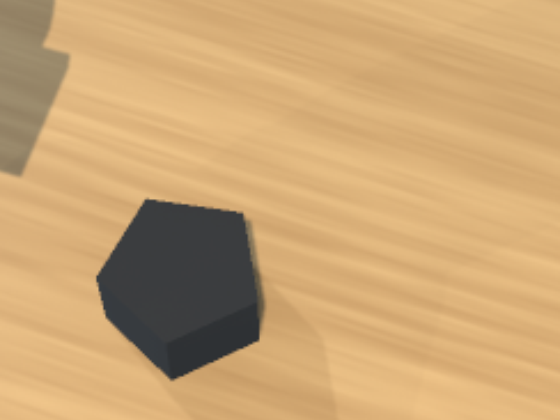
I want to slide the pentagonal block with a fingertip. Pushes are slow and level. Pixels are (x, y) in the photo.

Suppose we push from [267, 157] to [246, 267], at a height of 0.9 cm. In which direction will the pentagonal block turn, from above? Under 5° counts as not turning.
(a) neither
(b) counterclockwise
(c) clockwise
c
